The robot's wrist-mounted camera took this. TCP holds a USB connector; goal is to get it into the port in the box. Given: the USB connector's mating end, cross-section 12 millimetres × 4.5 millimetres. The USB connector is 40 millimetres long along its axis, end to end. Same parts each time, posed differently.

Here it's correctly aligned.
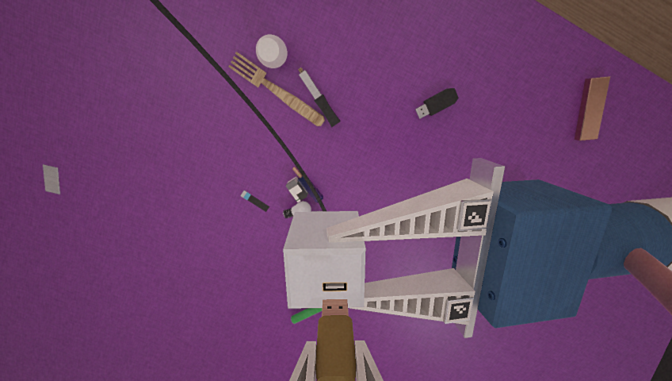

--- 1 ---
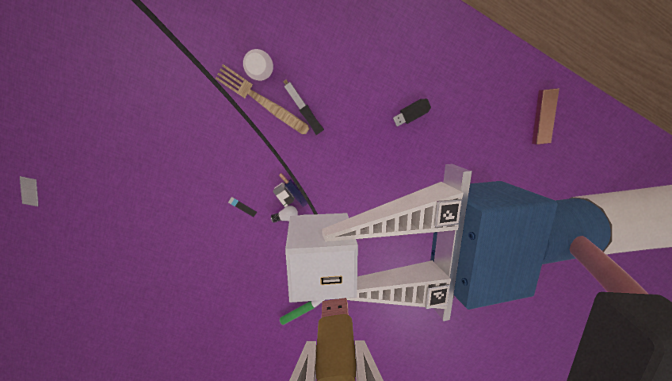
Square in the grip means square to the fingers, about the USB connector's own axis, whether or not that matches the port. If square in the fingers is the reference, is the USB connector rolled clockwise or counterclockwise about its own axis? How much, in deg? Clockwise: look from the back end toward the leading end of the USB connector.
9° counterclockwise

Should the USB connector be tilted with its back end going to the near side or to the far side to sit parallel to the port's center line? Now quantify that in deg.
0°
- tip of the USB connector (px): (335, 302)
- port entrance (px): (331, 280)
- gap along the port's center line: 30.0 mm

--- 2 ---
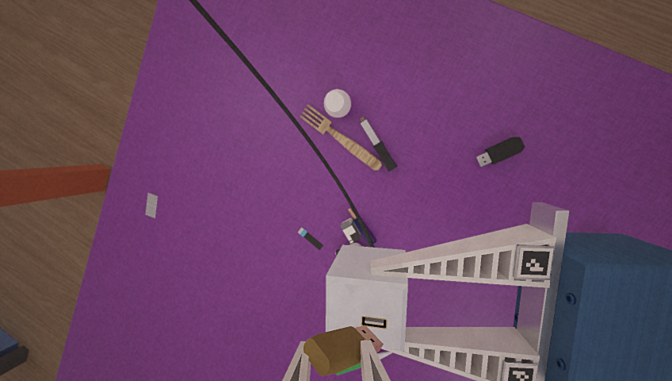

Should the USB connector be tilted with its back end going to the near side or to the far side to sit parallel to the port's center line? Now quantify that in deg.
20° to the far side
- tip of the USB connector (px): (371, 337)
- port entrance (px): (374, 322)
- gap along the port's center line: 11.9 mm

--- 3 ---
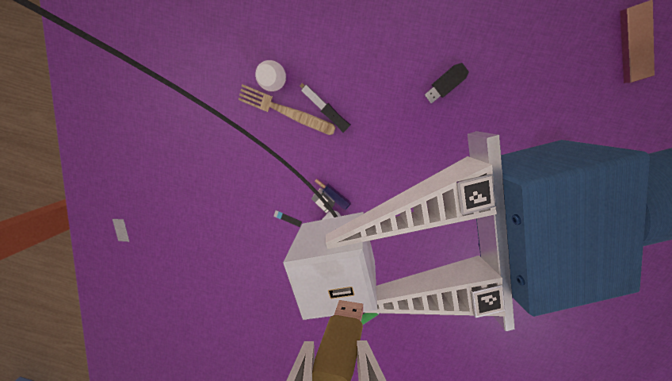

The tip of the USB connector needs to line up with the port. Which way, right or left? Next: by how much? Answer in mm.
5.5 mm left

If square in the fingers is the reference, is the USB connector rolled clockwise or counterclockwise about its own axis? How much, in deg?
0°

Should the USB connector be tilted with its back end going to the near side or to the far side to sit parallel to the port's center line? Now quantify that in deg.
1° to the far side
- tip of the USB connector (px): (351, 305)
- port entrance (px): (341, 292)
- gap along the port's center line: 8.9 mm

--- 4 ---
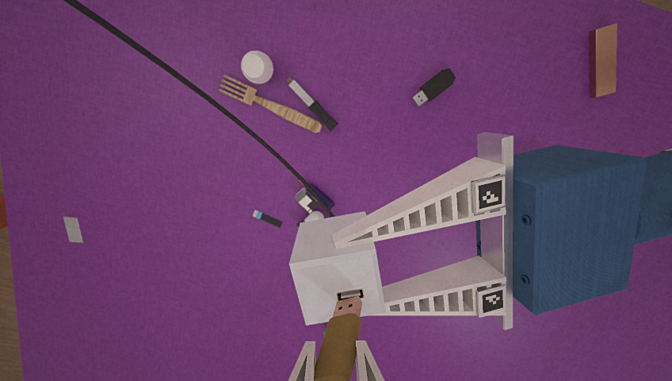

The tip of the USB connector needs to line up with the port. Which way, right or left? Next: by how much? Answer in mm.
0.7 mm right

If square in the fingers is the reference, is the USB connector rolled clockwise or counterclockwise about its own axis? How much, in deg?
27° counterclockwise

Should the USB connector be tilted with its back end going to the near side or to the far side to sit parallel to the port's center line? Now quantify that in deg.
3° to the near side
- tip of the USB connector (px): (349, 301)
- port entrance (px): (350, 295)
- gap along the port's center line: 2.4 mm

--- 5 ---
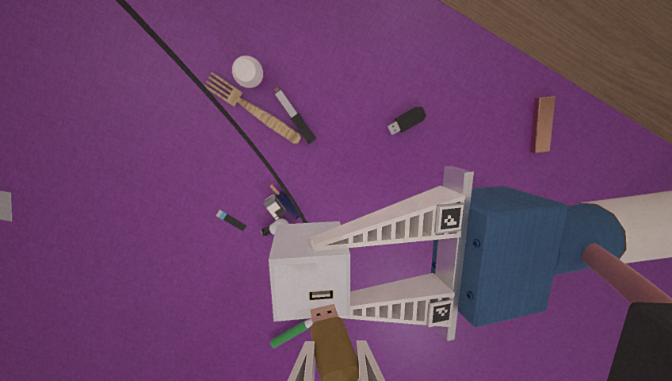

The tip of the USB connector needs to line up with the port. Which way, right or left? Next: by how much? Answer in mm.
0.0 mm

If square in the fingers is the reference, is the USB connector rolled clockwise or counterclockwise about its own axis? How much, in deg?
6° counterclockwise

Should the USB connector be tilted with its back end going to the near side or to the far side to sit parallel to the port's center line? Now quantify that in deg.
4° to the far side
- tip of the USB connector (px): (322, 310)
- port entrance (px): (321, 295)
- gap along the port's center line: 11.8 mm

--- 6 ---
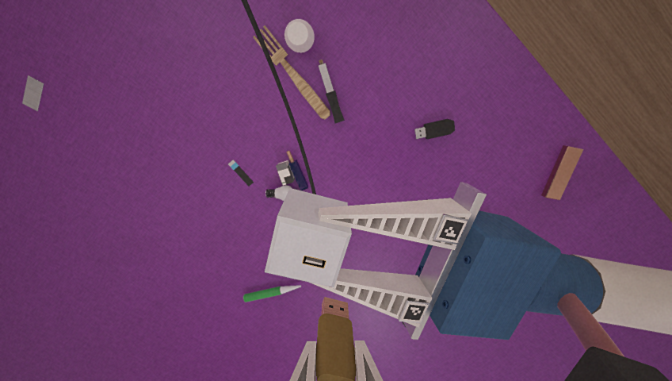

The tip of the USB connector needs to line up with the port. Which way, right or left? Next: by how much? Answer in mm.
11.7 mm left

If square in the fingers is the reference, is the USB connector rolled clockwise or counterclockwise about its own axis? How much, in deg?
18° clockwise

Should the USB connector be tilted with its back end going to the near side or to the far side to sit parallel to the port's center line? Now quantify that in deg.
0°
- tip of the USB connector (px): (334, 303)
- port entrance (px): (314, 262)
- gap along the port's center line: 26.0 mm

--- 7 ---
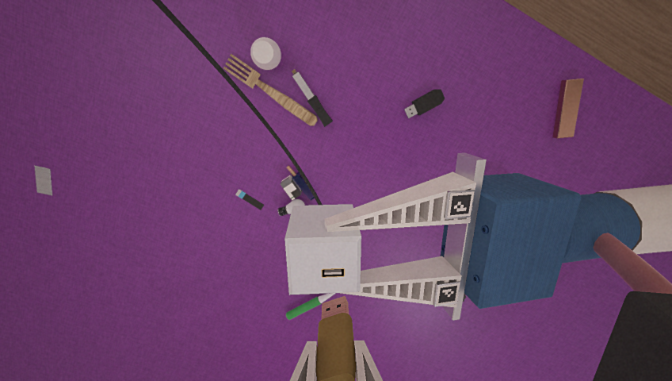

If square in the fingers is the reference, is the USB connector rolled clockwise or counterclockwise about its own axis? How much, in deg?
21° counterclockwise

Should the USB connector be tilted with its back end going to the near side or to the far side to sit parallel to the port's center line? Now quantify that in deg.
0°
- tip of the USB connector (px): (335, 302)
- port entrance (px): (333, 272)
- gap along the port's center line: 24.1 mm
